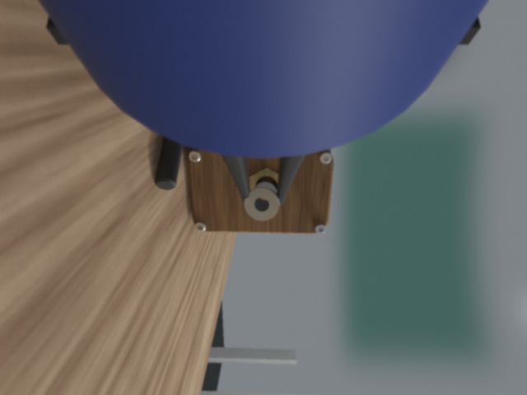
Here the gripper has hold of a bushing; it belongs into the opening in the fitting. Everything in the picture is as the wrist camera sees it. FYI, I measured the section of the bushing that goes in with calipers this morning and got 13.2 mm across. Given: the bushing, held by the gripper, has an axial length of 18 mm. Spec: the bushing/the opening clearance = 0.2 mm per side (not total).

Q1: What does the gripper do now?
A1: Swing the bushing's back end 4° right and 5° away from the camera, pivoting on its leading end. Shift the bushing 3.9 mm away from the camera. Then guide it straight in.
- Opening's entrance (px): (266, 186)
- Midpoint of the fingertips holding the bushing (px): (263, 200)
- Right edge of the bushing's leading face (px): (277, 194)
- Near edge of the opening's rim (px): (267, 175)
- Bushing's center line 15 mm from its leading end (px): (262, 202)
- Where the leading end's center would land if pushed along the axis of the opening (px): (266, 180)
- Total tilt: 6°
